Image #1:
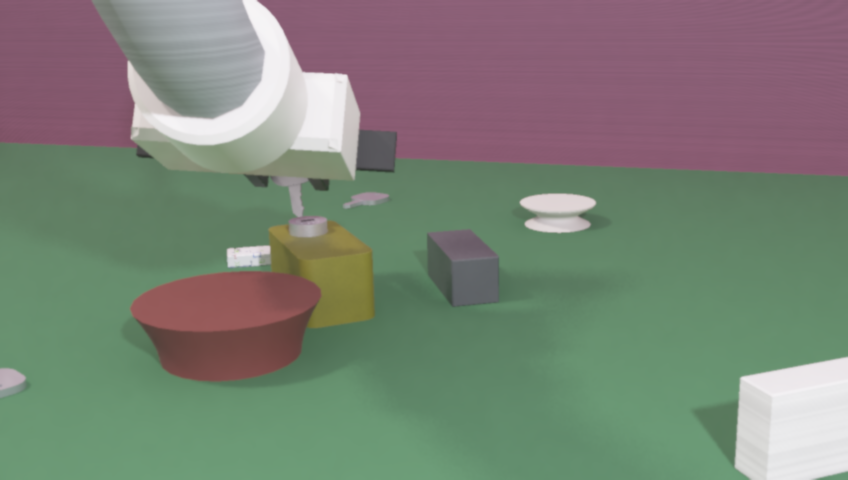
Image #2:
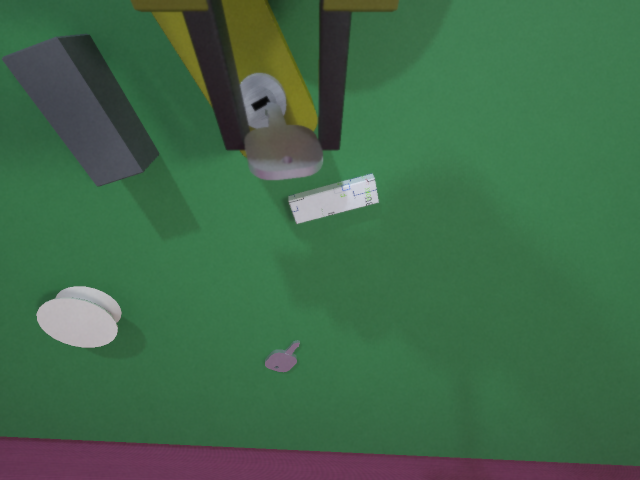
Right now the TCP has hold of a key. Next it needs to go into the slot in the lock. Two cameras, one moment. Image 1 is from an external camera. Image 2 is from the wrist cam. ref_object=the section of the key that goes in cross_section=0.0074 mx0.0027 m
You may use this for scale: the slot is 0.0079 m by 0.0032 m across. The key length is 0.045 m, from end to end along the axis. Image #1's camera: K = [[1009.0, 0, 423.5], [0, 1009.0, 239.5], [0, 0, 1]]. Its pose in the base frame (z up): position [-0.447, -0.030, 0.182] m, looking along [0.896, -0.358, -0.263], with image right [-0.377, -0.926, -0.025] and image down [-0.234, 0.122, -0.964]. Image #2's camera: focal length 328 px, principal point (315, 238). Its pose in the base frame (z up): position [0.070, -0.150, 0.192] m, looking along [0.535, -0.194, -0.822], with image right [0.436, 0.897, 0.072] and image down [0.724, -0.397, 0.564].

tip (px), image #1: (300, 216)
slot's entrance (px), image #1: (307, 220)
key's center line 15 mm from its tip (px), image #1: (296, 190)
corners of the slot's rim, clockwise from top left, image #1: (300, 220), (313, 219), (315, 220), (301, 221)
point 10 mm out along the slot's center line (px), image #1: (306, 203)
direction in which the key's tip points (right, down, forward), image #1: [0.17, 0.98, -0.04]
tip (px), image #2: (270, 105)
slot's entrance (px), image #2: (260, 103)
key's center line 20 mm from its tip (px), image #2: (278, 132)
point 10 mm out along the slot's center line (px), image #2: (259, 109)
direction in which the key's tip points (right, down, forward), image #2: [-0.24, -0.76, 0.61]
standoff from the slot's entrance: 2.1 mm
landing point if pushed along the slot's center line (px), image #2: (270, 104)
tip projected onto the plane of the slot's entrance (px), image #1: (300, 220)

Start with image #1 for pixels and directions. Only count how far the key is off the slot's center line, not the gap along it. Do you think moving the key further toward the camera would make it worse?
No

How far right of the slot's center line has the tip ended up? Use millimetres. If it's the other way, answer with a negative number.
-3.8

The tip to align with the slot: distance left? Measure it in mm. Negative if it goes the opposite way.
-3.8

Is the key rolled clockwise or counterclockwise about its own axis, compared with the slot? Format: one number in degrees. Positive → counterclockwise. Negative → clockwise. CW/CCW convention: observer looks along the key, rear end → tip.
-26

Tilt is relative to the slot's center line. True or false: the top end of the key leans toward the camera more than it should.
False

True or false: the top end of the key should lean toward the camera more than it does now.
True

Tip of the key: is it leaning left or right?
Right.

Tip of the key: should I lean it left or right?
Left.

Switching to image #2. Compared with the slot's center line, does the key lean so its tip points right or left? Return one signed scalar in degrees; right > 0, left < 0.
-10
